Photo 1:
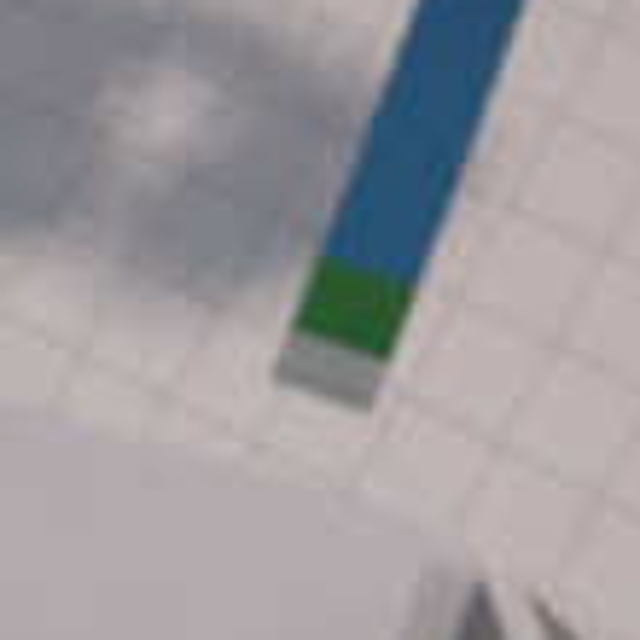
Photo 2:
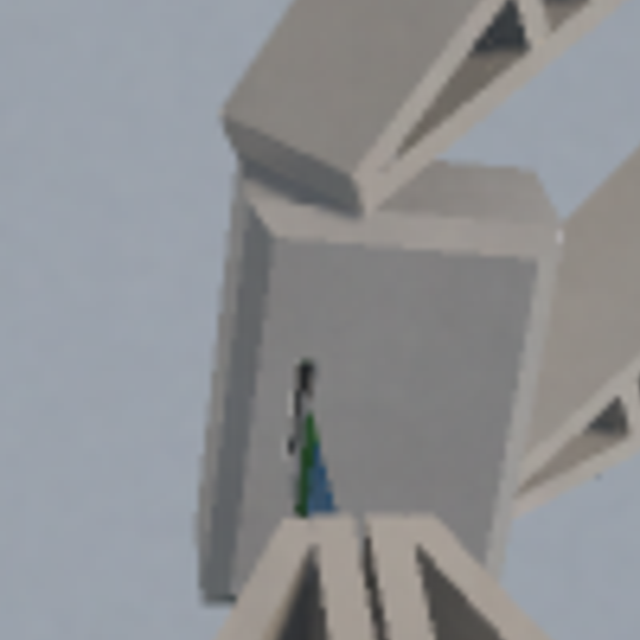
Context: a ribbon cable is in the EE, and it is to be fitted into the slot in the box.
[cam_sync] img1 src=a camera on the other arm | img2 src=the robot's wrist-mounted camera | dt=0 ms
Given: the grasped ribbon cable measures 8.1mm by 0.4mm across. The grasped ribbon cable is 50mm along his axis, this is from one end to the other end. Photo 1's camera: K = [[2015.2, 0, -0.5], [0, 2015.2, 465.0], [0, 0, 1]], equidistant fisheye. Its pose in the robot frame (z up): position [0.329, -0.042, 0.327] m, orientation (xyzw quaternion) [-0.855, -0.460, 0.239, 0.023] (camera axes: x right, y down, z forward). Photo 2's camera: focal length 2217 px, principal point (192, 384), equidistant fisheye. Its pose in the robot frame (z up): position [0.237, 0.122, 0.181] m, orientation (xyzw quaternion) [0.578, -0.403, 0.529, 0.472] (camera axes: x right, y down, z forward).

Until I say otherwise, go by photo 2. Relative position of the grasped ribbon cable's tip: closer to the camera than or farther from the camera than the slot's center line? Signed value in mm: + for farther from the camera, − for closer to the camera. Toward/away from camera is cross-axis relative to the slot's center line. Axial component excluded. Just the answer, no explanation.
-1
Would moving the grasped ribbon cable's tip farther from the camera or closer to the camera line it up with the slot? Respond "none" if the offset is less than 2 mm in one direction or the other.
none
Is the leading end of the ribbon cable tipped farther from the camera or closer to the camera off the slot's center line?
farther
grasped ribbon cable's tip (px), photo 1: (318, 397)
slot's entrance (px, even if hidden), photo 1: (268, 498)
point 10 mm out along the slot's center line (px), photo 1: (309, 366)
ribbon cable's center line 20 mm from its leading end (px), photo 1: (415, 147)
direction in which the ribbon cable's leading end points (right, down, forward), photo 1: [-0.38, 0.93, -0.02]
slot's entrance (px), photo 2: (300, 411)
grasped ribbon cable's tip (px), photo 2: (299, 443)
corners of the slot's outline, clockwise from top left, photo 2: (300, 362), (313, 363), (300, 459), (287, 458)
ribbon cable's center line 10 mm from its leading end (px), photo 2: (310, 494)
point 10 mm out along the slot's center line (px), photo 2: (310, 467)
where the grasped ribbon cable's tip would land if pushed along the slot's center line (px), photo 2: (291, 398)
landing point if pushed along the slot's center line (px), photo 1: (285, 504)
